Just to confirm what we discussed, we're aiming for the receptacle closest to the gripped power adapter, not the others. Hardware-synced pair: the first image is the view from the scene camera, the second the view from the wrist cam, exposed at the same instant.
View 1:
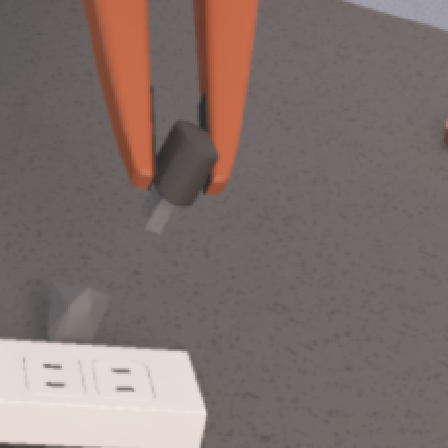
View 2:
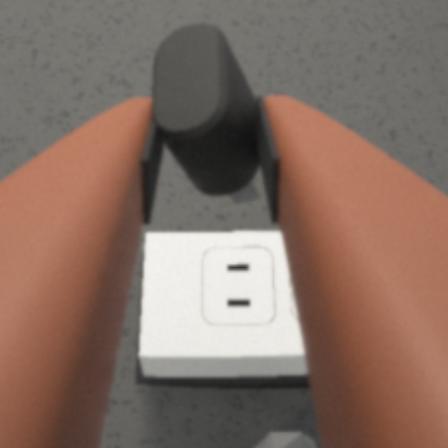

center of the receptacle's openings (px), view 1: [123, 379]
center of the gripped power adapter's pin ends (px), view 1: [149, 222]
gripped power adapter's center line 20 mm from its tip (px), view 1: [174, 179]
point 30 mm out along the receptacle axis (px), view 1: [134, 315]
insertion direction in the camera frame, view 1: [-0.15, 0.90, 0.41]
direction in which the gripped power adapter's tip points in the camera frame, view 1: [-0.46, 0.83, 0.31]
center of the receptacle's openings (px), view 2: [238, 284]
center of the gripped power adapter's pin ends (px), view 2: [246, 177]
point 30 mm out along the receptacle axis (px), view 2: [241, 238]
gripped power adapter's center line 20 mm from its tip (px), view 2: [219, 129]
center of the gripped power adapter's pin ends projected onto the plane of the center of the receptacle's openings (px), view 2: [238, 298]
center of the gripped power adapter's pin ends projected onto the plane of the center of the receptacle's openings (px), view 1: [121, 372]

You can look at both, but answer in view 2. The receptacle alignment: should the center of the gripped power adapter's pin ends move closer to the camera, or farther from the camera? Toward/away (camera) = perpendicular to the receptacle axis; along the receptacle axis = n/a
farther

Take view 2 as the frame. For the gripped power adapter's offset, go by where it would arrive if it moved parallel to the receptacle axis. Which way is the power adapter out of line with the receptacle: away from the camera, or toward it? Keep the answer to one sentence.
It is out of line toward the camera.

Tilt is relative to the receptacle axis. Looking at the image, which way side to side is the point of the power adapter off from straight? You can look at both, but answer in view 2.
Right

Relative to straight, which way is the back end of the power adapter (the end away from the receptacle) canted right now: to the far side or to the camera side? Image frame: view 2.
Camera side

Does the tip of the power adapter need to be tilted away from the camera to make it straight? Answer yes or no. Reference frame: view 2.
no
